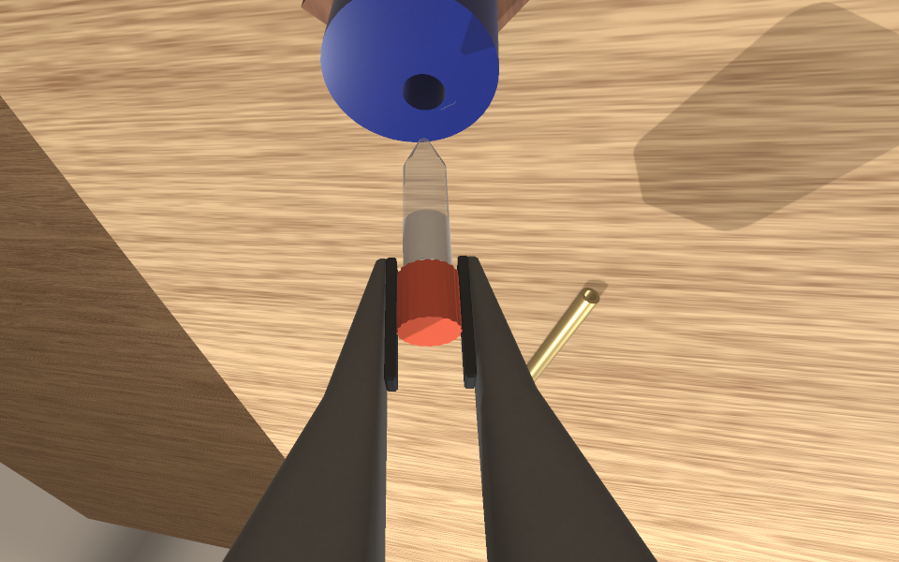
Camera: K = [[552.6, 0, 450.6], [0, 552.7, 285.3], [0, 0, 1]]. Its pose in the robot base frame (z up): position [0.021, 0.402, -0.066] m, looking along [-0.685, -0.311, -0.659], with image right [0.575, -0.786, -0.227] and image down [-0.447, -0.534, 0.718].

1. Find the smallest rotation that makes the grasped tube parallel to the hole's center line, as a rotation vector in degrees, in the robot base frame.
[-4, -1, 0]
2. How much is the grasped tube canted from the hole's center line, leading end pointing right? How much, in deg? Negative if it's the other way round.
-5
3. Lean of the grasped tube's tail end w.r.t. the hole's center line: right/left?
right
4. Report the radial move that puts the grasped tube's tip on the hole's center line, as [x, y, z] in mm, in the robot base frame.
[-0.3, 1.0, 0.3]
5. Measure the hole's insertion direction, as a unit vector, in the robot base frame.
[0.02, 0.25, -0.97]
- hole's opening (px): (423, 92)
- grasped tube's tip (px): (423, 141)
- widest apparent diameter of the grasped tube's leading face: 10 px
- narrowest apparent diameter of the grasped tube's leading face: 8 px
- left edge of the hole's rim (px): (402, 90)
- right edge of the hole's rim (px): (445, 95)
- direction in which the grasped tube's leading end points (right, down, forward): [-0.05, -0.85, 0.53]
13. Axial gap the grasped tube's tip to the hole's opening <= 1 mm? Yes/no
no
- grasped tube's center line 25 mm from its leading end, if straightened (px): (417, 221)
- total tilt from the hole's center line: 5 degrees
